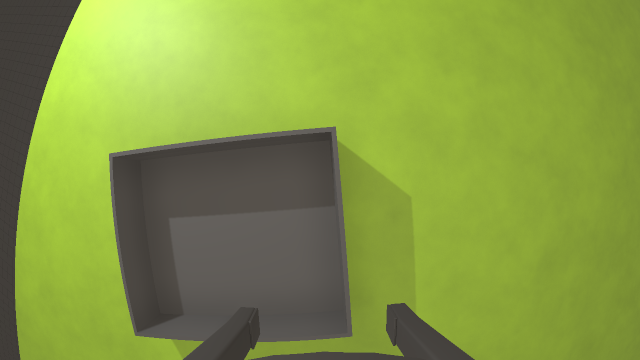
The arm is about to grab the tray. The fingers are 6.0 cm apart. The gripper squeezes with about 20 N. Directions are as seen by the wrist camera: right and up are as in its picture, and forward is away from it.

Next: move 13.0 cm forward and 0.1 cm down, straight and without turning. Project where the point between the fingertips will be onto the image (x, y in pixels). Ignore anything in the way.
(321, 257)

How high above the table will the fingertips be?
4.5 cm

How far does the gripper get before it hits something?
All the way

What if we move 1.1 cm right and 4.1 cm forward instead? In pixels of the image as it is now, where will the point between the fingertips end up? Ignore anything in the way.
(340, 291)

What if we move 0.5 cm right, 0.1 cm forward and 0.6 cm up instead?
(334, 308)

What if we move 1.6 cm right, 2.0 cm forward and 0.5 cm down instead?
(352, 312)

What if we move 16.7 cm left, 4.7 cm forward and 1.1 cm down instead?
(95, 284)

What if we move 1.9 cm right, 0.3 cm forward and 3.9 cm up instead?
(364, 238)

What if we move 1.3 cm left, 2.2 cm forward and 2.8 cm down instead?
(299, 348)

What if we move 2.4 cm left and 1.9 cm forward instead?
(276, 305)

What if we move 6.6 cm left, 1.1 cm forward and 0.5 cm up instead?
(196, 296)
